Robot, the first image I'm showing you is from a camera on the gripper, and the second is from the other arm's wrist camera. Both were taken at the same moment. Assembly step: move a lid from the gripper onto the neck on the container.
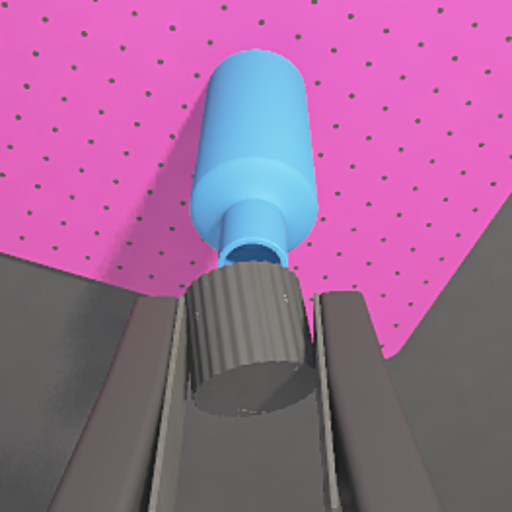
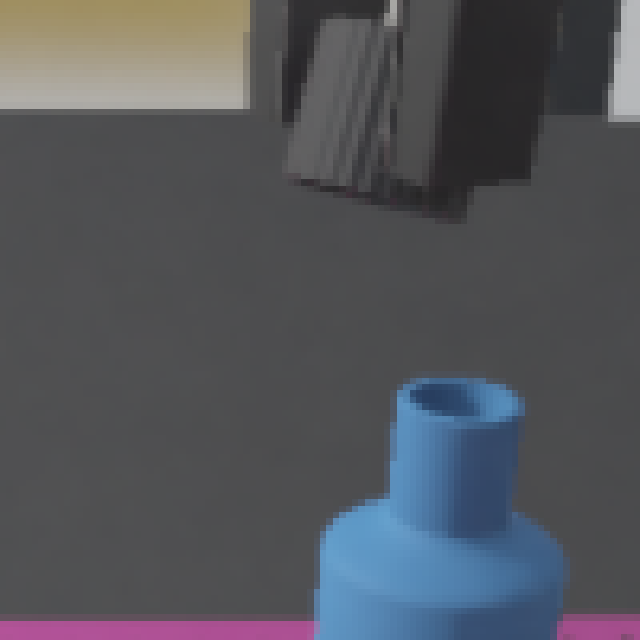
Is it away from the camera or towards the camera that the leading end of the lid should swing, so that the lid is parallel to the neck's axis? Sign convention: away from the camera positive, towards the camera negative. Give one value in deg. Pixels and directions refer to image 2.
18
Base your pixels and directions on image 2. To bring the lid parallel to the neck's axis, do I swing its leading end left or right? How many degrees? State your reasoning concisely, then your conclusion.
Leading end at (372, 199)
10 mm back along its center line: (395, 111)
If it were straight, that would be at (379, 110)
The difference has a component of 14.8 px right
At about 9.19 px/mm, that's 14.8 / 9.19 = 1.6 mm
Its back end leans asin(1.6 / 10) = 9° that way, so its leading end points left
Final answer: Right, 9°
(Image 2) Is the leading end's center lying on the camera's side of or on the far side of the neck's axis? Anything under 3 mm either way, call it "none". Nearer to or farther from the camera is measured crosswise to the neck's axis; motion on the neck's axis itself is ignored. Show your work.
Image 2: leading end at (372, 199), neck at (461, 399)
Image 1: leading end at (241, 293), neck at (252, 266)
Let g be the gap along the axis, d the offset away from image 2's camera, and s the offset to the right in image 2
s ≈ -12.2 mm
In image 2 it looks 20.8 mm out along the axis: 0.93 g + 0.35 d + 0.01 s = 20.8
In image 1 it looks -1.8 mm across the axis (right is positive): 0.84 d - 0.55 s = -1.8
Solving: g = 26.3 mm, d = -10.1 mm
Final answer: Camera's side
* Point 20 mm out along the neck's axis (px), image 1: (251, 333)
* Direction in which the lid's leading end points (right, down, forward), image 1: [-0.17, -0.75, 0.64]
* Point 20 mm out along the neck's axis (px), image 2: (477, 239)
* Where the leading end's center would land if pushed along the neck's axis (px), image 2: (354, 420)
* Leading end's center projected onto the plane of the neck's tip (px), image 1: (245, 206)
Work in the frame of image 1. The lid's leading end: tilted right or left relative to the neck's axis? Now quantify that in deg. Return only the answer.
Left, 10°
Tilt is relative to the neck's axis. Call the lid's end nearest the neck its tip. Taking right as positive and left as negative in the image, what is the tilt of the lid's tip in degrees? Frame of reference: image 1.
-10°
